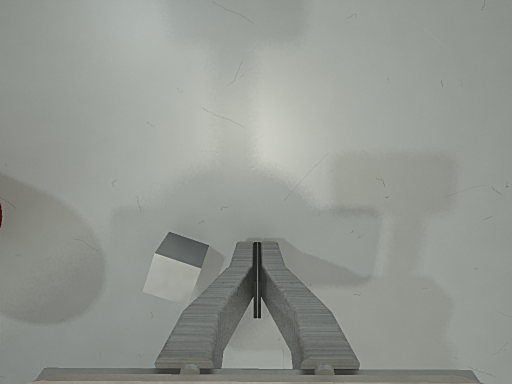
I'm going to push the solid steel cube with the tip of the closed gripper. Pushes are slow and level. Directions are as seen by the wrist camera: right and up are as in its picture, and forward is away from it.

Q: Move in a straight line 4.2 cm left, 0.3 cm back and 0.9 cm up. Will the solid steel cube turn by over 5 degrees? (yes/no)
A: yes

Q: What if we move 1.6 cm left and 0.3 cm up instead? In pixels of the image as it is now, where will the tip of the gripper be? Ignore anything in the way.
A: (223, 250)
